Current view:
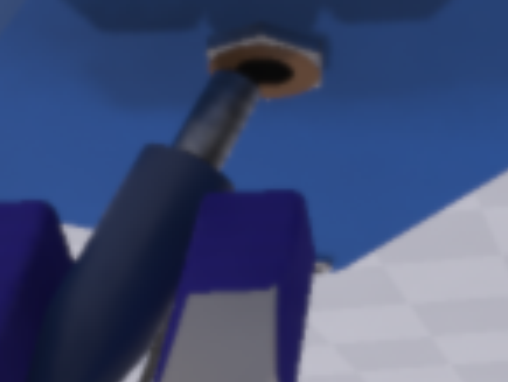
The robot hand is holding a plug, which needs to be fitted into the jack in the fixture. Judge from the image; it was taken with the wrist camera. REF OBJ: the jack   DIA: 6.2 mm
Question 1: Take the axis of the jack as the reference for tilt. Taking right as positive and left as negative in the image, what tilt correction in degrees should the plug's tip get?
-22°
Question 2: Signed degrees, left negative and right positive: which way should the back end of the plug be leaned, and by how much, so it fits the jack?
+22°
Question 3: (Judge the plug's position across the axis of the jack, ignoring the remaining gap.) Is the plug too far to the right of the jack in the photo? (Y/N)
N
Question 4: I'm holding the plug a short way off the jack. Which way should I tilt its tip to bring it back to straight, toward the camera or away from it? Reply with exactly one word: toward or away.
away
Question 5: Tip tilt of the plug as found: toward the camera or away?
As found, the tip is tilted 6° toward the camera.
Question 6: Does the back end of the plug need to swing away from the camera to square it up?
No
